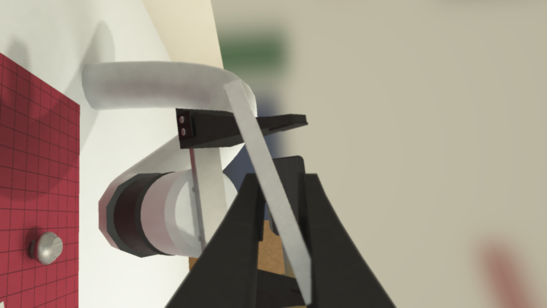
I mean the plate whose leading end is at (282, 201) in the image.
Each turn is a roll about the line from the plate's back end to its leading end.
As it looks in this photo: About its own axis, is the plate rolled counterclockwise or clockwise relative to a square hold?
Counterclockwise

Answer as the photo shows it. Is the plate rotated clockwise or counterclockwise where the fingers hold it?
Counterclockwise
